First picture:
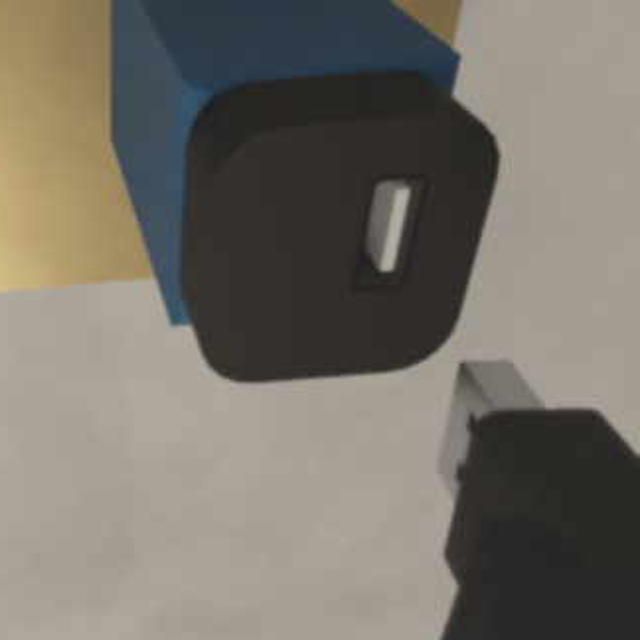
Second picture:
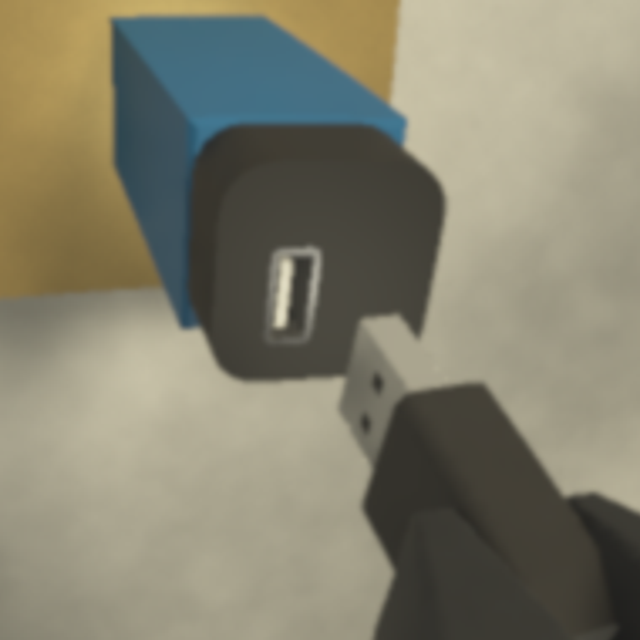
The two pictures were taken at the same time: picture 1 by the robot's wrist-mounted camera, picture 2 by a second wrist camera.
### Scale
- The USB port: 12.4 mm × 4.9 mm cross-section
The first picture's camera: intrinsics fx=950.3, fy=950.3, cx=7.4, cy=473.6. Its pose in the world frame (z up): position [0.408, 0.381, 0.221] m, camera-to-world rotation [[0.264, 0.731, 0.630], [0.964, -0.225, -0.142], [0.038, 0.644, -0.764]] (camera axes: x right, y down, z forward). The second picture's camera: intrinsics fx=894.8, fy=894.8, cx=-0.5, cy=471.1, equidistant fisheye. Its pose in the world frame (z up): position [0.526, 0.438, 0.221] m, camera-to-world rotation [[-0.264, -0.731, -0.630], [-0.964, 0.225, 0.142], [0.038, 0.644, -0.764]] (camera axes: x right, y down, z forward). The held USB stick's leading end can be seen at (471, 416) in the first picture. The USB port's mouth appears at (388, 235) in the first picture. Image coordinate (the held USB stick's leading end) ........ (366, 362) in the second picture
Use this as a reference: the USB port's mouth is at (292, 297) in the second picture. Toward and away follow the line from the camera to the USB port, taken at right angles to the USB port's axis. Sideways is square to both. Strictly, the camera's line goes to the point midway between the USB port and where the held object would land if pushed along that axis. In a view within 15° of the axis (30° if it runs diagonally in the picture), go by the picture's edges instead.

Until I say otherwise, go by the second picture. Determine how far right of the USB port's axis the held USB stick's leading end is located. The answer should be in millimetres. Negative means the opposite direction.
+3.3
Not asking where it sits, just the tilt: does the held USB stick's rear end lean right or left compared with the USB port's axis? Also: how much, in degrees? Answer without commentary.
1 deg right
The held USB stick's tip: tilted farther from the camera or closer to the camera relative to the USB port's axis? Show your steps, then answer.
Tip at (366, 362)
20 mm back along its center line: (460, 511)
If it were straight, that would be at (446, 495)
The difference has a component of 23.6 px farther from the camera
At about 7.26 px/mm, that's 23.6 / 7.26 = 3.3 mm
Its rear end leans asin(3.3 / 20) = 9° that way, so its tip points closer to the camera
=> Closer
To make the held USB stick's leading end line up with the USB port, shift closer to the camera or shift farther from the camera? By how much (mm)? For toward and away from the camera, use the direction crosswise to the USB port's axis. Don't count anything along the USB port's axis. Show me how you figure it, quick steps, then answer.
The second picture: tip at (366, 362), USB port at (292, 297)
The first picture: tip at (471, 416), USB port at (388, 235)
Let g be the gap along the axis, d the offset away from the second picture's camera, and s the offset to the right in the second picture
s ≈ 3.3 mm
In the second picture it looks 9.5 mm out along the axis: 0.57 g + 0.82 d - 0.02 s = 9.5
In the first picture it looks 18.3 mm out along the axis: 0.57 g - 0.82 d - 0.07 s = 18.3
Solving: g = 24.6 mm, d = -5.5 mm
=> 5.5 mm farther
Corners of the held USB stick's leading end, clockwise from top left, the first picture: (458, 359), (510, 358), (483, 469), (435, 470)
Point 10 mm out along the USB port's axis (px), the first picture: (423, 279)
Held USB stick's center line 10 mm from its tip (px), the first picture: (509, 475)
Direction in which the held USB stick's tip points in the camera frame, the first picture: [0.08, -0.55, 0.83]
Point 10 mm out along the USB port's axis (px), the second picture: (317, 339)
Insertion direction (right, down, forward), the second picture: [-0.04, -0.64, 0.76]
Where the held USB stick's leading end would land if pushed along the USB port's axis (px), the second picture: (293, 252)
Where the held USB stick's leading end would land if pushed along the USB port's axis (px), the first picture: (382, 286)
